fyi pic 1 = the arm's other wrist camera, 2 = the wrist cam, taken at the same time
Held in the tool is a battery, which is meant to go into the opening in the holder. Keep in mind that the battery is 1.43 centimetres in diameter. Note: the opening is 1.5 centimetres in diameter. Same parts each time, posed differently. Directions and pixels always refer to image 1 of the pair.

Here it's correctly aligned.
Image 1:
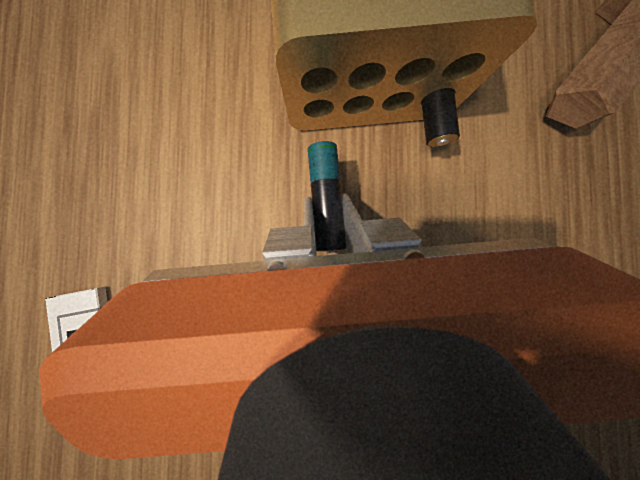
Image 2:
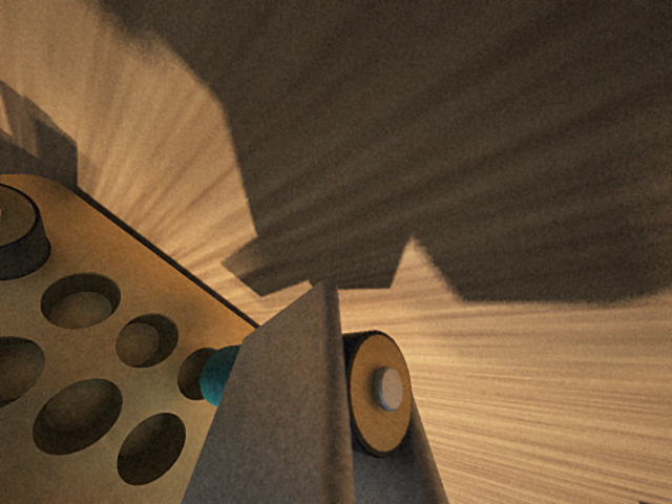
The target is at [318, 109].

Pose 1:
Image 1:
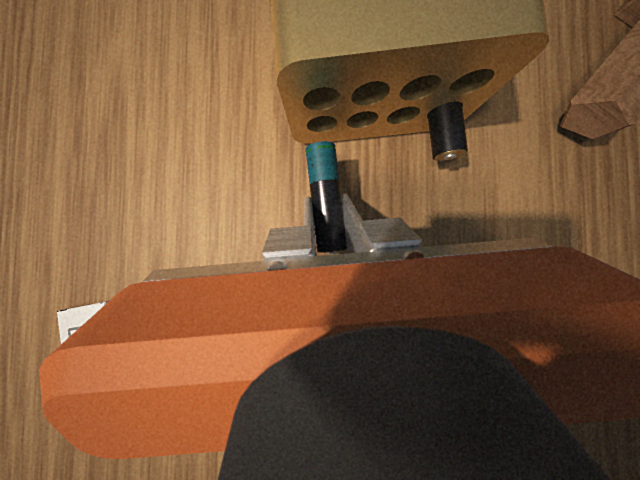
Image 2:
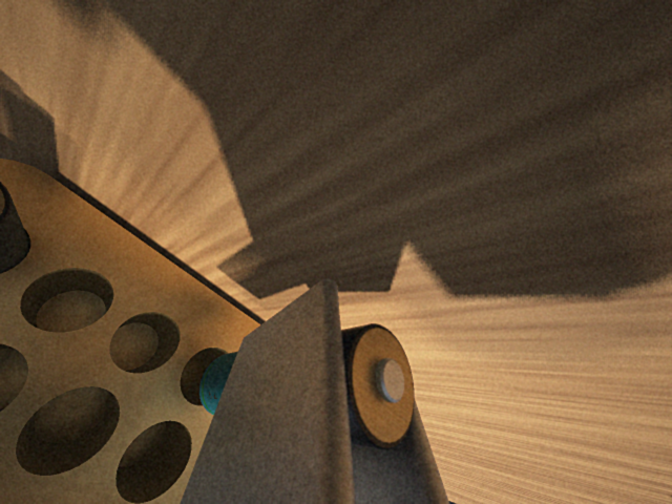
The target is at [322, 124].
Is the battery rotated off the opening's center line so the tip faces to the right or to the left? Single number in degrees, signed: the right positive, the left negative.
-1
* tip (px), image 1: [320, 146]
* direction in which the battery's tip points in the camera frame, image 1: [-0.11, -0.99, 0.00]

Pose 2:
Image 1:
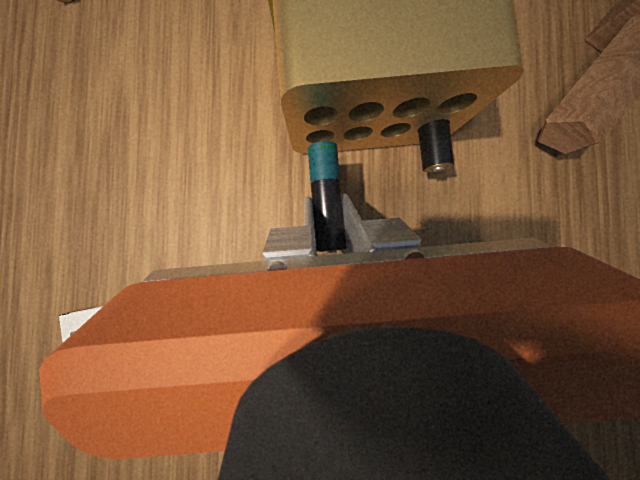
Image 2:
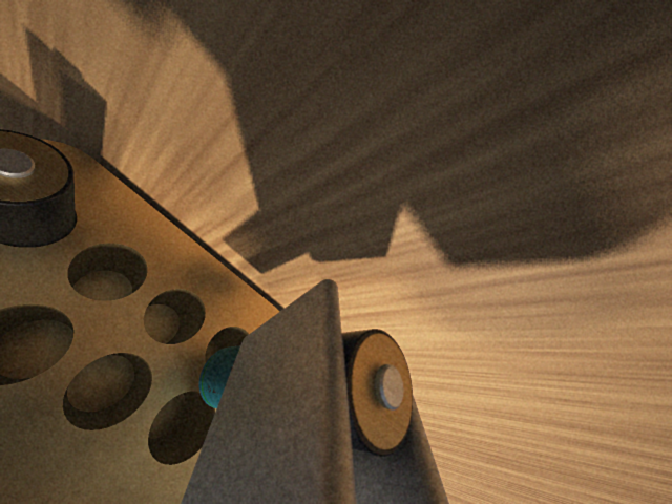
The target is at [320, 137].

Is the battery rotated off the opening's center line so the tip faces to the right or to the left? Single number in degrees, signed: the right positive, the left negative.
0
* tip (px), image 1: [322, 146]
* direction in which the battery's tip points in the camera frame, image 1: [-0.09, -1.00, 0.04]
